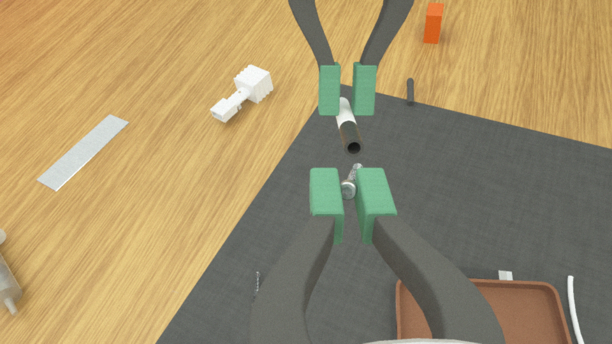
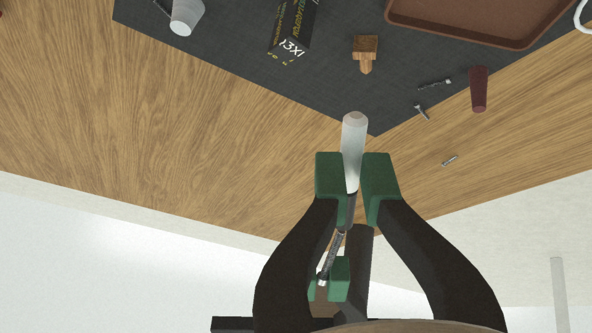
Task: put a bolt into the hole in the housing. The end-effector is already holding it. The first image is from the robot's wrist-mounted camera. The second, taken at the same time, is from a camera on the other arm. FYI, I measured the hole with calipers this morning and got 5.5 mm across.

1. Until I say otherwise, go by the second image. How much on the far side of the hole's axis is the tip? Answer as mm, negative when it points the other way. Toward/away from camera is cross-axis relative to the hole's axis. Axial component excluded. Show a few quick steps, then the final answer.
The second image: tip at (341, 231), hole at (342, 223)
The first image: tip at (357, 167), hole at (354, 148)
Let g be the gap along the axis, d the offset away from the second image's camera, and s the offset to the right in the second image
s ≈ -0.2 mm
In the second image it looks 3.5 mm out along the axis: 0.64 g - 0.77 d = 3.5
In the first image it looks 7.9 mm out along the axis: 0.45 g + 0.88 d + 0.14 s = 7.9
Solving: g = 10.1 mm, d = 3.8 mm
Answer: +3.8

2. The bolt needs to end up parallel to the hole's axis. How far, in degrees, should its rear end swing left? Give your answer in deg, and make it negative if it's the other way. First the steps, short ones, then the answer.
Tip at (341, 231)
30 mm back along its center line: (321, 279)
If it were straight, that would be at (336, 269)
The difference has a component of 13.4 px left
At about 2.08 px/mm, that's 13.4 / 2.08 = 6.4 mm
Its rear end leans asin(6.4 / 30) = 12° that way, so its tip points right
Answer: -12

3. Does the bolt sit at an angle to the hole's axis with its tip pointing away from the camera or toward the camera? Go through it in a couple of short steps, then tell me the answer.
Tip at (341, 231)
30 mm back along its center line: (321, 279)
If it were straight, that would be at (336, 269)
The difference has a component of 14.3 px toward the camera
At about 1.8 px/mm, that's 14.3 / 1.8 = 7.9 mm
Its rear end leans asin(7.9 / 30) = 15° that way, so its tip points away from the camera
Answer: away
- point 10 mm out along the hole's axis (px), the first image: (357, 159)
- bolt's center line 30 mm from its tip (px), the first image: (347, 190)
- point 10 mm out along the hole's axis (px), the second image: (341, 237)
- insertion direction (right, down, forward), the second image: [0.01, -0.74, -0.67]
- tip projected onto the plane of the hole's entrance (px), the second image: (343, 216)
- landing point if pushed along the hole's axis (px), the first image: (354, 156)

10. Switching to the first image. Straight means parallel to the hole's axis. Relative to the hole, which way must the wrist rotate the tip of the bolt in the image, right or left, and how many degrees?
Left, 10 degrees

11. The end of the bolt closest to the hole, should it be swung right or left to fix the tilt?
It should be swung left.
